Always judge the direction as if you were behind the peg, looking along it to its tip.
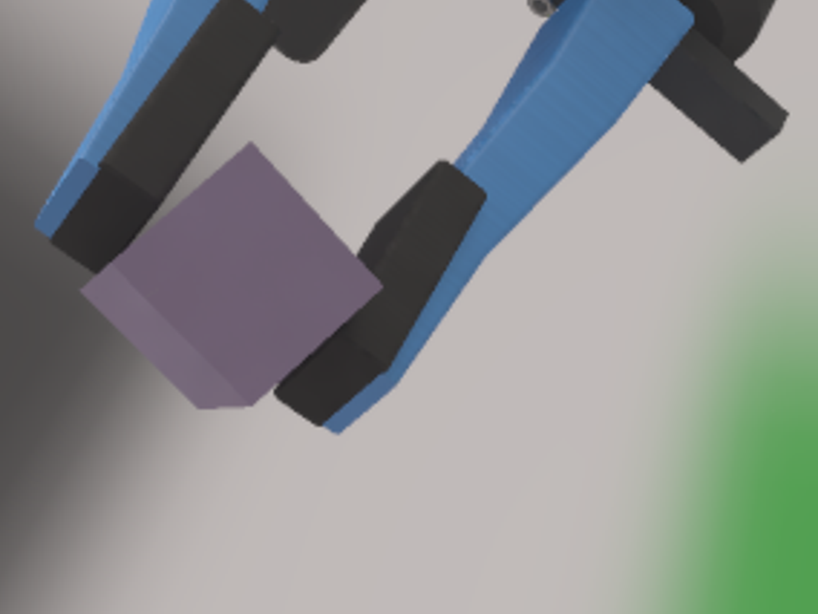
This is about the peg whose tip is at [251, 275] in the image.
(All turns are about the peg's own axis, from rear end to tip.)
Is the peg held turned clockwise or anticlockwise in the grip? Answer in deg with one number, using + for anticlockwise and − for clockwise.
12
